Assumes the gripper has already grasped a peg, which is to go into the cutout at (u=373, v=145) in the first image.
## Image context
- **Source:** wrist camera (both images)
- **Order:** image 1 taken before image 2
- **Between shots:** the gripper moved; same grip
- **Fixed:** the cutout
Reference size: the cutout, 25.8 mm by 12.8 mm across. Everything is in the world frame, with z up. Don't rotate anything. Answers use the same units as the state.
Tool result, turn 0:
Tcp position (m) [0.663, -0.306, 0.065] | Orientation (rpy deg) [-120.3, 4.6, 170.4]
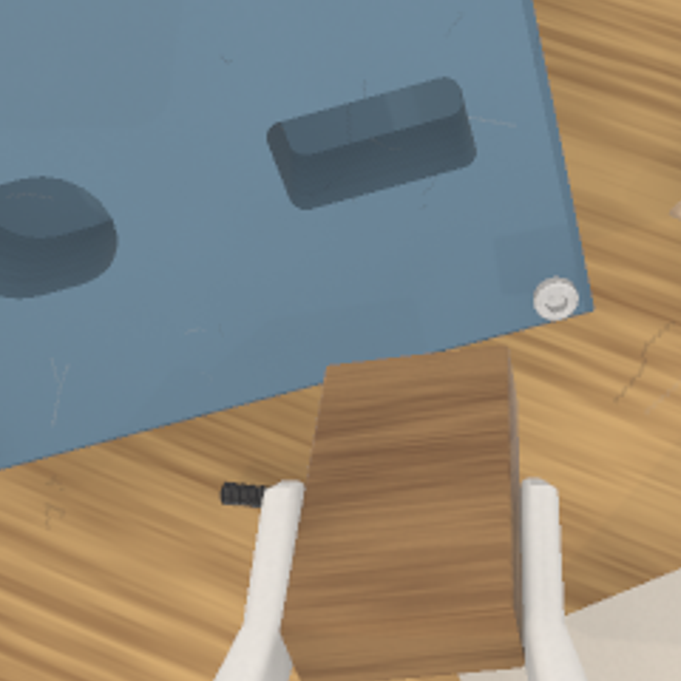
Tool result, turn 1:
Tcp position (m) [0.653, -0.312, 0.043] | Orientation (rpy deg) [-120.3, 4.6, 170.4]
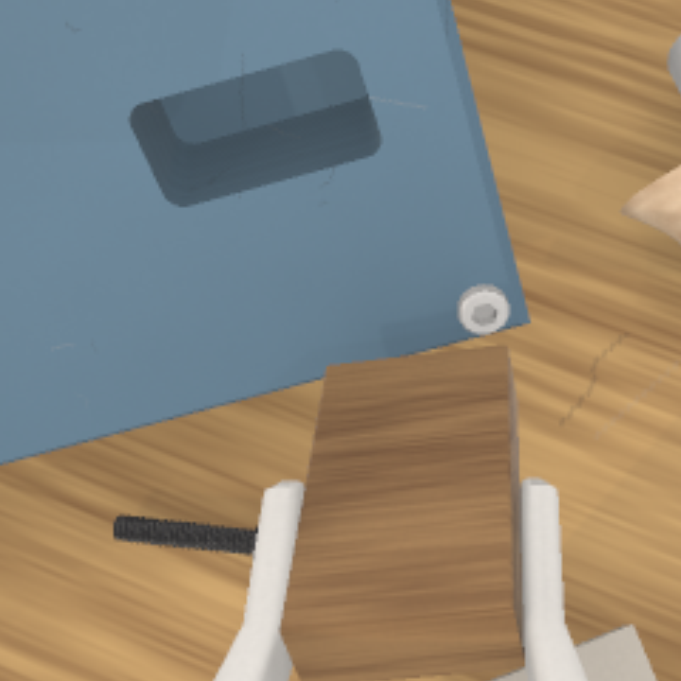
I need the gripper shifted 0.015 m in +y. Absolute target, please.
[0.653, -0.297, 0.043]

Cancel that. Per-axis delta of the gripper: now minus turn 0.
[-0.010, -0.006, -0.022]

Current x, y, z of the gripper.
[0.653, -0.312, 0.043]
